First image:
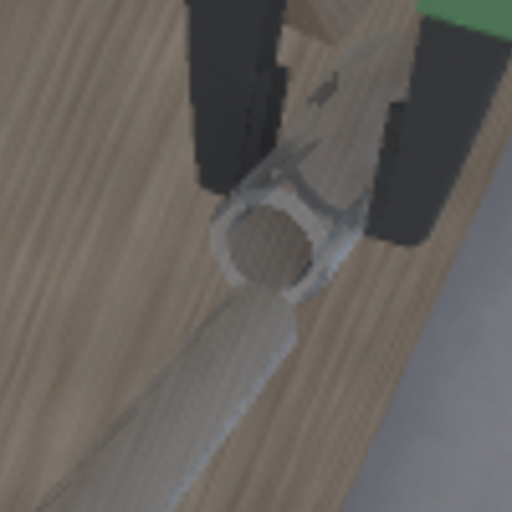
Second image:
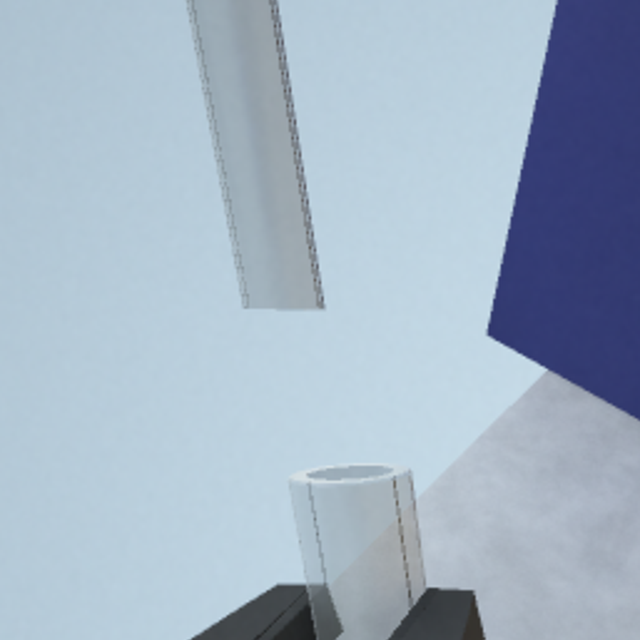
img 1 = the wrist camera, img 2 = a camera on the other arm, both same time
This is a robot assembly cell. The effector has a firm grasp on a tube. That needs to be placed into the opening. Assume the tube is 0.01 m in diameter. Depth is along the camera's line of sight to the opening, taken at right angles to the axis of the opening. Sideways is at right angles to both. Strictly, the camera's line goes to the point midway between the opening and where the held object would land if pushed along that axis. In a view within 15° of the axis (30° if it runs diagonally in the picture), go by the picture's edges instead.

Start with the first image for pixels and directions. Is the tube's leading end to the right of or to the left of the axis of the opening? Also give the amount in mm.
6 mm right
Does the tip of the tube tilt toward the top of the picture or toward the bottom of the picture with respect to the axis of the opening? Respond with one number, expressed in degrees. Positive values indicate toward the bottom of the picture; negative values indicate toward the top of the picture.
0
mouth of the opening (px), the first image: (269, 248)
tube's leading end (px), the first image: (257, 321)
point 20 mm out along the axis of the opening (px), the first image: (220, 304)
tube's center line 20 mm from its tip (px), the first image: (202, 390)
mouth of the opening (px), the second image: (351, 472)
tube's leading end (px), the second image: (285, 309)
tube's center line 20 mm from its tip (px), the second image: (257, 149)
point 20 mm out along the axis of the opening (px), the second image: (329, 333)
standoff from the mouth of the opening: 23 mm
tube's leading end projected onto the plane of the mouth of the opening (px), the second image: (312, 472)
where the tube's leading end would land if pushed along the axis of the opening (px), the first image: (310, 255)
